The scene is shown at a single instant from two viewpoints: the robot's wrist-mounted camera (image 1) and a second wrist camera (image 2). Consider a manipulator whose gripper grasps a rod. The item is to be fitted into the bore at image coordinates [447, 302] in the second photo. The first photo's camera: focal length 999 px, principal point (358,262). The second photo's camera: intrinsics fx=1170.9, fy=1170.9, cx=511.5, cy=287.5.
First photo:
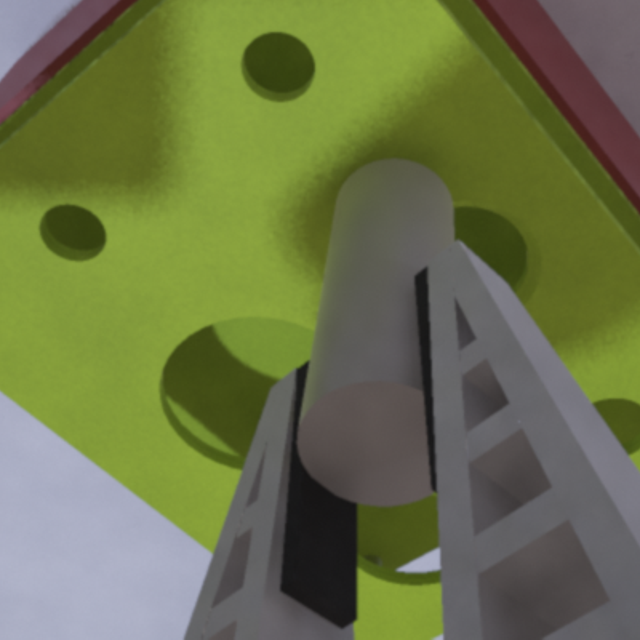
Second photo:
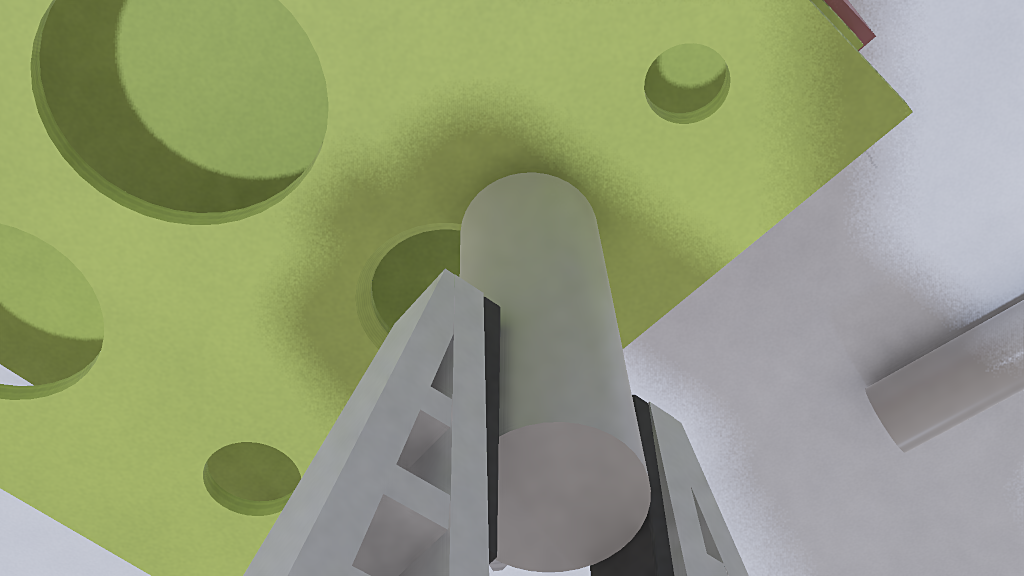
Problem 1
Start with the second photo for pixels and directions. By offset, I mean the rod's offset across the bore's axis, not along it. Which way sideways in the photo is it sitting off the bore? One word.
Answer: right

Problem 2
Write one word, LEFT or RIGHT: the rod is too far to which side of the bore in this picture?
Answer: RIGHT

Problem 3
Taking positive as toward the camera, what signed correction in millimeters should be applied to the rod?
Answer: -12.3 mm

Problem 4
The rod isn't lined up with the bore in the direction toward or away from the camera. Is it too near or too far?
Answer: Too near

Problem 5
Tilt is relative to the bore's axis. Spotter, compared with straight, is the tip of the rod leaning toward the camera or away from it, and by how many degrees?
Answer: Away from the camera, 2°
